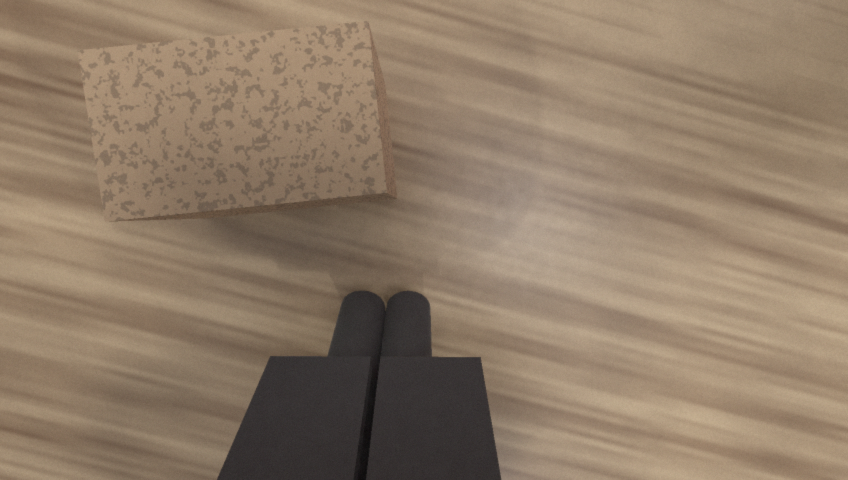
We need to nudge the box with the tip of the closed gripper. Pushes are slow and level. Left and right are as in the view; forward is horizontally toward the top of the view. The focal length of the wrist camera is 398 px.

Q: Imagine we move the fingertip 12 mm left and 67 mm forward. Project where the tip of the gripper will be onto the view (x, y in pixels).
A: (343, 85)

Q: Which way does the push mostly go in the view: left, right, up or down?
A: up

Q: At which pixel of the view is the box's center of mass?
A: (270, 140)

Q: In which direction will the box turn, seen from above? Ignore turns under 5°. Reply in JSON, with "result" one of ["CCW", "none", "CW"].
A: {"result": "CCW"}
